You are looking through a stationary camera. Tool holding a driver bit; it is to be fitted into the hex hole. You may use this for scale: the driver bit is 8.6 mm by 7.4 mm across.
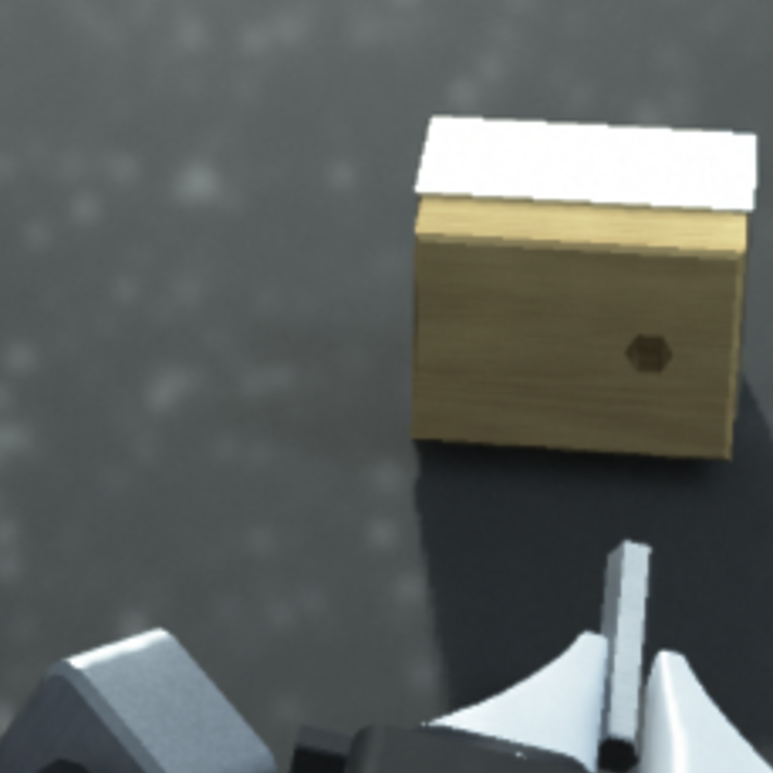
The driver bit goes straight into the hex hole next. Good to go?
No. Twist the driver bit 11 degrees anticlockwise, as seen from its back end. Then slide it straight in.
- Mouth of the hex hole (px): [649, 354]
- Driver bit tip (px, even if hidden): [632, 560]
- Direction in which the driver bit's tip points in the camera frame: [0.13, -0.47, 0.87]
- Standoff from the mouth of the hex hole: 7.58 cm
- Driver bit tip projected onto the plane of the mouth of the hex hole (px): [649, 354]
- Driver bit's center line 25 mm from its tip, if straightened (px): [625, 638]
